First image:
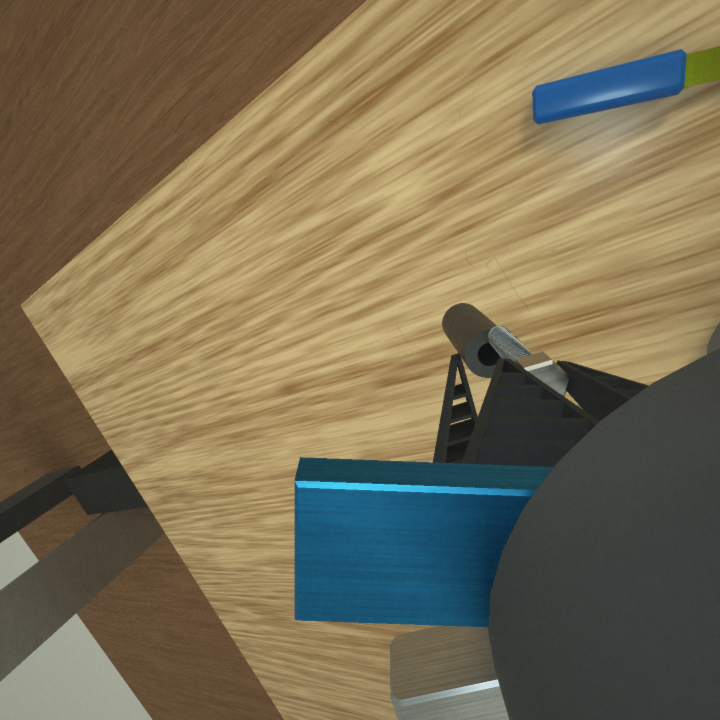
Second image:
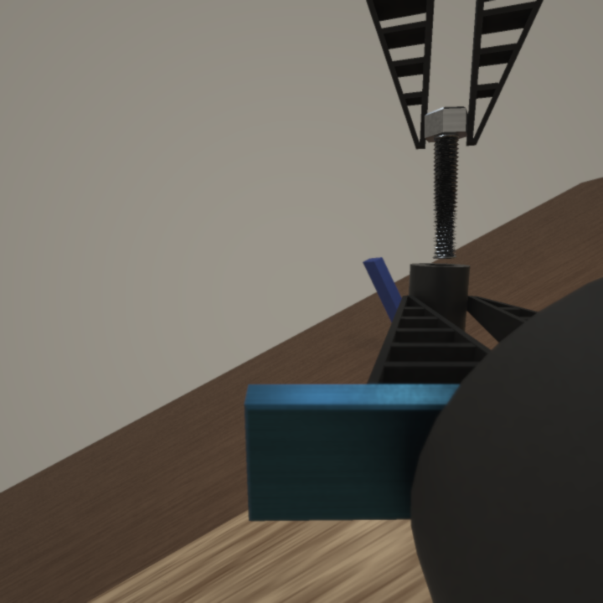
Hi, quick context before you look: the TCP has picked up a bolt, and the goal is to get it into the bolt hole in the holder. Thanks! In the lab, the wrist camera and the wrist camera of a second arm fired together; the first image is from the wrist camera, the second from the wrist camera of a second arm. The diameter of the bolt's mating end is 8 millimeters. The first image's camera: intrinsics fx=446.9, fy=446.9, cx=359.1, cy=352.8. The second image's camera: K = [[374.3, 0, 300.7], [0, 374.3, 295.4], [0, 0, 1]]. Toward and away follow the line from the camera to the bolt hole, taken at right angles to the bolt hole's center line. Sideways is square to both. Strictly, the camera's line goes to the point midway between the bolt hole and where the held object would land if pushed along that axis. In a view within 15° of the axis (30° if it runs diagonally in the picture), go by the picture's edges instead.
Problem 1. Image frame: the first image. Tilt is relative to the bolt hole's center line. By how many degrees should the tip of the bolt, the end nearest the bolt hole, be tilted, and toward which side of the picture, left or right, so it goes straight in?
3° to the left

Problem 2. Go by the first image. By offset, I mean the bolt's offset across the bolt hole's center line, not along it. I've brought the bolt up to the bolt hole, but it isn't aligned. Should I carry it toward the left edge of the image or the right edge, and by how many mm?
The left edge, 1.9 mm

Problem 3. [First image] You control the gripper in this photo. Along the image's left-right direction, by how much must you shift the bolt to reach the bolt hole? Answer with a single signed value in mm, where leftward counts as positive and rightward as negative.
+1.9 mm

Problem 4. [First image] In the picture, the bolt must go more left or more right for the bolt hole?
More left

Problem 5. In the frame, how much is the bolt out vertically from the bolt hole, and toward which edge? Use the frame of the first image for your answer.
7.4 mm, toward the top edge
